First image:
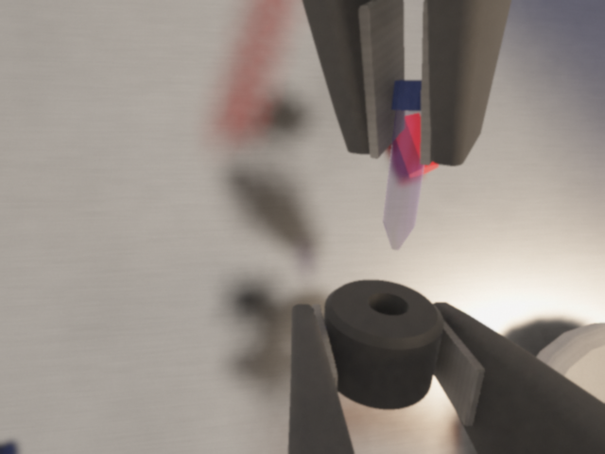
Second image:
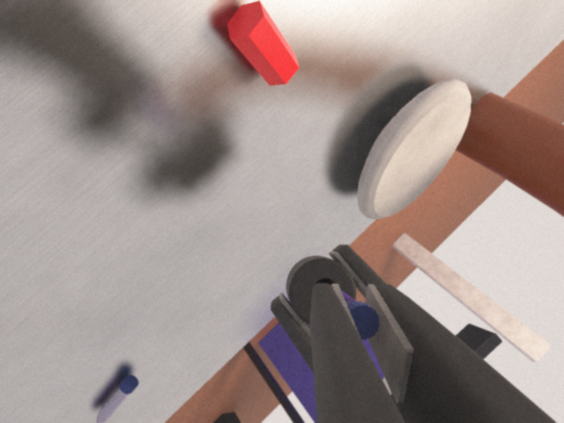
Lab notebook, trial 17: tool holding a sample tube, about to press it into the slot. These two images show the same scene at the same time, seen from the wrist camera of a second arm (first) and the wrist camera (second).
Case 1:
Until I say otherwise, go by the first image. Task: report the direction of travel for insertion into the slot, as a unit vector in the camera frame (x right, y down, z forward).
[-0.03, 0.94, 0.35]
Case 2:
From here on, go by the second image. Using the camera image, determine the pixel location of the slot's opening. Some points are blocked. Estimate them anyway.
(325, 290)
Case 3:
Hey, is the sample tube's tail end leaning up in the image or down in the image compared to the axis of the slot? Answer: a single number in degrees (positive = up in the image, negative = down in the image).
0
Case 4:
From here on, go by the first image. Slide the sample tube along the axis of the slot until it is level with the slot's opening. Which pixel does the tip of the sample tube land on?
(387, 303)
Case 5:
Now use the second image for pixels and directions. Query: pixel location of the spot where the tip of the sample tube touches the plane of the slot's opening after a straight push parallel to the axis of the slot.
(325, 289)
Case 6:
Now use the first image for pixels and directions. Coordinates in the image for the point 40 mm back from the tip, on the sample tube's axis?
(416, 94)
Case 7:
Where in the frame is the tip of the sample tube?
(395, 248)
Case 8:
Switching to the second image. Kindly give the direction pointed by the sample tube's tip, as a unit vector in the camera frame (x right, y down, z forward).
[-0.06, 0.07, 1.00]
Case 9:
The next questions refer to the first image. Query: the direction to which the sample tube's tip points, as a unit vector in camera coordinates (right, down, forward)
[-0.03, 0.94, 0.35]
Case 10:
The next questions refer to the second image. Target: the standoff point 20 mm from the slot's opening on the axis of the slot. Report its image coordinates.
(334, 297)
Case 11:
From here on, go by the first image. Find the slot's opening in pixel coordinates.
(387, 303)
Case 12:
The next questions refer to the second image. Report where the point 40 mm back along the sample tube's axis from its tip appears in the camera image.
(360, 319)
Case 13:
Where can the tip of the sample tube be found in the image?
(333, 296)
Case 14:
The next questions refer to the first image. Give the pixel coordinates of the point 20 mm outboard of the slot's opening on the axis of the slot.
(396, 241)
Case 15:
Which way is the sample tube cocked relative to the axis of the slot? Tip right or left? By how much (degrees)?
0°
